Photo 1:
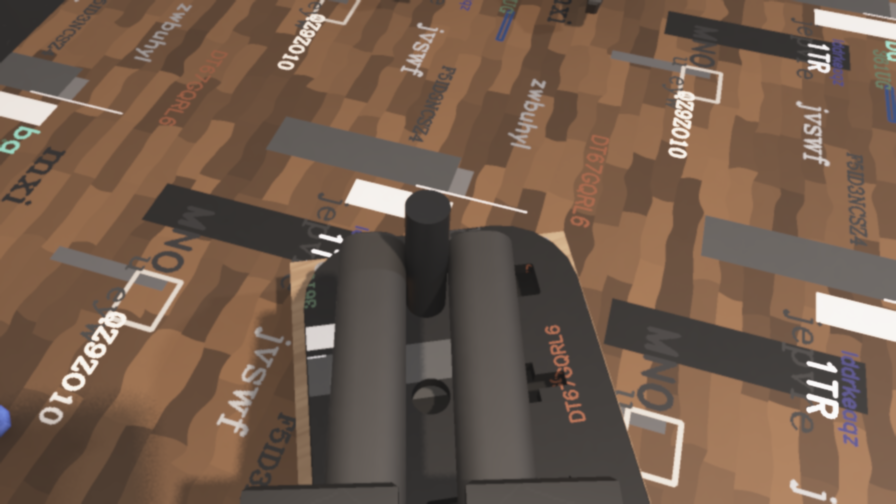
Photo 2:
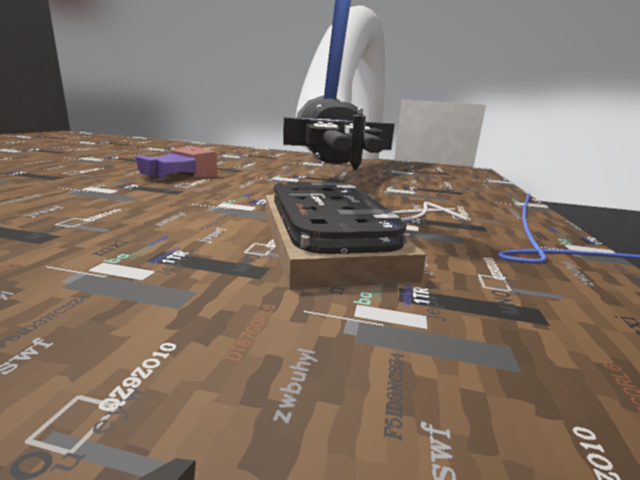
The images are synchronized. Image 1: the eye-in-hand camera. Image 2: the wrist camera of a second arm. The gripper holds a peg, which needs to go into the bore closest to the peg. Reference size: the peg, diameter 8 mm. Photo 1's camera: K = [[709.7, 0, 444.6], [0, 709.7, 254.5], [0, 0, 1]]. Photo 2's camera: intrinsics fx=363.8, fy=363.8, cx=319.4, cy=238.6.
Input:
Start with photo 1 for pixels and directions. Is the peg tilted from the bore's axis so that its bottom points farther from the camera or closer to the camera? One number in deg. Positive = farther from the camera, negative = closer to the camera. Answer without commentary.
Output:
-2
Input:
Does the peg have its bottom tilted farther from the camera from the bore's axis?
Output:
No
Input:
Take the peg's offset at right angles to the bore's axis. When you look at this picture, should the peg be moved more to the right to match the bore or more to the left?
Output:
right
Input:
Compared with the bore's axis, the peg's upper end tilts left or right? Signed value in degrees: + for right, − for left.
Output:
1
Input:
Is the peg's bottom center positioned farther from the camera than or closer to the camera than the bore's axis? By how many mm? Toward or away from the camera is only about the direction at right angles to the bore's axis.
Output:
Farther, 6 mm
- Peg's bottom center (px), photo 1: [425, 314]
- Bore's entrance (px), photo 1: [431, 396]
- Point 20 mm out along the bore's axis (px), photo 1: [431, 356]
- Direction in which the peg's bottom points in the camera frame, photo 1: [-0.03, 0.62, 0.79]
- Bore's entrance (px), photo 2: [348, 208]
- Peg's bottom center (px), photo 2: [355, 169]
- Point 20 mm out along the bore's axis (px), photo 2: [350, 179]
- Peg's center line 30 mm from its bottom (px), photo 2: [359, 121]
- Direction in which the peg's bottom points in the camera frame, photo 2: [-0.05, 0.92, 0.38]
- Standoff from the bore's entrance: 27 mm
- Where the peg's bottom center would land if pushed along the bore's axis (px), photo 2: [351, 210]
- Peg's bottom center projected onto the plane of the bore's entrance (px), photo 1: [425, 373]
